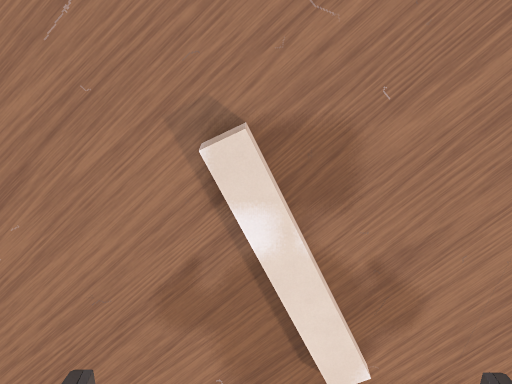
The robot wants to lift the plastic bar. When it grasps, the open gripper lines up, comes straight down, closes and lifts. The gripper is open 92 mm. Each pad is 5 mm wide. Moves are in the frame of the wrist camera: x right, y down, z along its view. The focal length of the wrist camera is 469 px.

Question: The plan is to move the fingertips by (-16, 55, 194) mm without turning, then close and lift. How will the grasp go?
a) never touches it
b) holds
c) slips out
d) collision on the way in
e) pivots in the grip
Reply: d

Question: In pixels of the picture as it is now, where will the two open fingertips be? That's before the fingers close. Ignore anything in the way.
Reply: (172, 343) and (313, 344)

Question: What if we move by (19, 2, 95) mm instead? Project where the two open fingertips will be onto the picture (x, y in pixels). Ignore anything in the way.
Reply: (211, 297) and (420, 298)
